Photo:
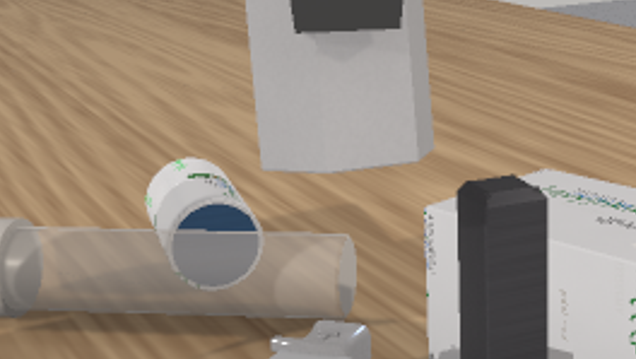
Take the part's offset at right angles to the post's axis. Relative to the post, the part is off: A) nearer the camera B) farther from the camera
A
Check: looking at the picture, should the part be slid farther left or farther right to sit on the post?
Farther right
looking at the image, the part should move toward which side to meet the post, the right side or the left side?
the right side
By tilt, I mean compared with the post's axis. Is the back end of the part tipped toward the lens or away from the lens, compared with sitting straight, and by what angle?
Away from the lens, 7°
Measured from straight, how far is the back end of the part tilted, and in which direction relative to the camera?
7°, away from the camera
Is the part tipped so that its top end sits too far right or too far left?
left
